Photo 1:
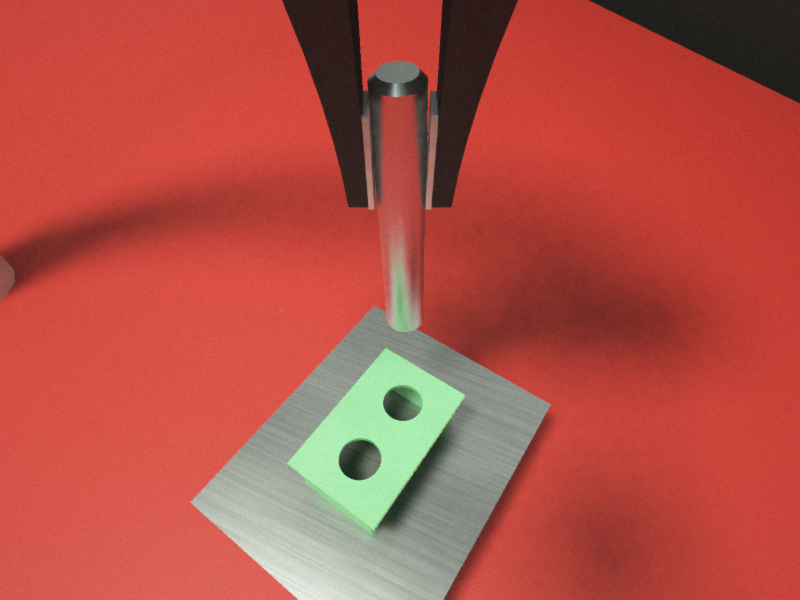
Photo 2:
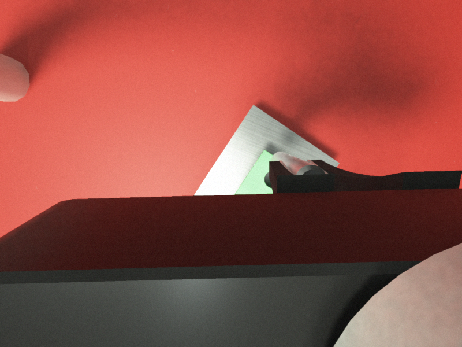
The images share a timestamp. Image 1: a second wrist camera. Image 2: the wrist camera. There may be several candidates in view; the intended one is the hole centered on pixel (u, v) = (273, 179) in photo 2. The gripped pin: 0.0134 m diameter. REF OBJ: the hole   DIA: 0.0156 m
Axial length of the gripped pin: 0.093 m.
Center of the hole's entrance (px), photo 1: (402, 402)
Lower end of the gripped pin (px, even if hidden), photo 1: (405, 319)
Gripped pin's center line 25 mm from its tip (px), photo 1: (403, 275)
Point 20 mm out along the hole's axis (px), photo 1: (403, 376)
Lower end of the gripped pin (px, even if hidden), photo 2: (279, 160)
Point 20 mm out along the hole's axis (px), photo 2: (277, 182)
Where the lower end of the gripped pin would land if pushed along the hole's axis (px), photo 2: (273, 157)
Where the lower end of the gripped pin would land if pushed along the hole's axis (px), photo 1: (404, 362)

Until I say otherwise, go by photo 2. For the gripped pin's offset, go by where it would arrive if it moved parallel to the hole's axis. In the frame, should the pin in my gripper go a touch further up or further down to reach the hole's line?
down

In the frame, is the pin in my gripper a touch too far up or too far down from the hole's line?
up

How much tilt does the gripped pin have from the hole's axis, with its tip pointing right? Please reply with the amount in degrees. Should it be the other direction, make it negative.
+1

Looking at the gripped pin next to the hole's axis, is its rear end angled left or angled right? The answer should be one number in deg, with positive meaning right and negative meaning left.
-1

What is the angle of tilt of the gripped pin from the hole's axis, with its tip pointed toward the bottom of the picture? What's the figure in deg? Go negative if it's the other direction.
-1
